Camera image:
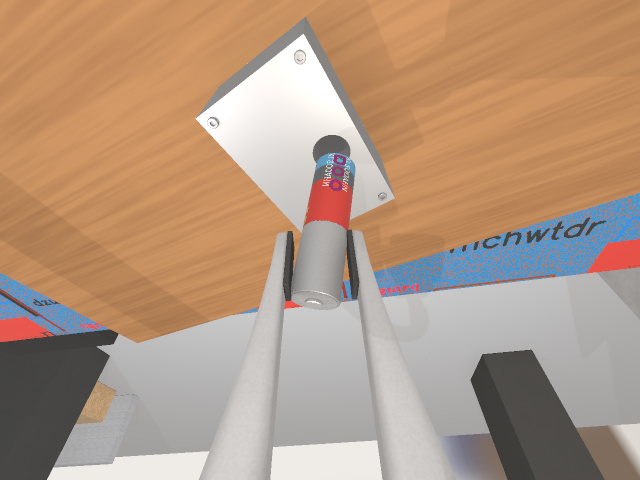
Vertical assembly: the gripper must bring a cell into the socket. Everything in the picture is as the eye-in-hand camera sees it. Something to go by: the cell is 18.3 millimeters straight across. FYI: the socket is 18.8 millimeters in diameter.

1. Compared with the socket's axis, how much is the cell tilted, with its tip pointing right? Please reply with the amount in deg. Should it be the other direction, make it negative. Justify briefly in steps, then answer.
Tip at x=335, y=167
50 mm back along its center line: x=320, y=263
If it were straight, that would be at x=344, y=243
The difference has a component of 27.0 px left
At about 2.8 px/mm, that's 27.0 / 2.8 = 9.6 mm
Its back end leans asin(9.6 / 50) = 11° that way, so its tip points right
Answer: 11
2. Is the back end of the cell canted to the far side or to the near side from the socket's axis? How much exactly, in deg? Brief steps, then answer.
Tip at x=335, y=167
50 mm back along its center line: x=320, y=263
If it were straight, that would be at x=344, y=243
The difference has a component of 22.0 px to the far side
At about 1.92 px/mm, that's 22.0 / 1.92 = 11.5 mm
Its back end leans asin(11.5 / 50) = 13° that way, so its tip points to the near side
Answer: far side, 13 degrees
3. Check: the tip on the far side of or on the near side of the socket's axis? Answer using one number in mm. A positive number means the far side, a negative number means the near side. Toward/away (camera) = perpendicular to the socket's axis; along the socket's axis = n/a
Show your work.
Tip at x=335, y=167, socket at x=331, y=153
Gap along the axis ≈ 14.1 mm
Pushed straight in, it lands at x=334, y=153
Its miss has a component of 0.4 px to the far side
Scale that way ≈ 1.85 px/mm
Offset = 0.4 / 1.85 = 0.2 mm
Answer: 0.2
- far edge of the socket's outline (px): x=333, y=169
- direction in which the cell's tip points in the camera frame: [0.14, -0.84, 0.52]
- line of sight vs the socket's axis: 28 degrees
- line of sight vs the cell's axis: 45 degrees
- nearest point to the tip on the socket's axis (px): x=333, y=167
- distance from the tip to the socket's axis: 1.3 mm
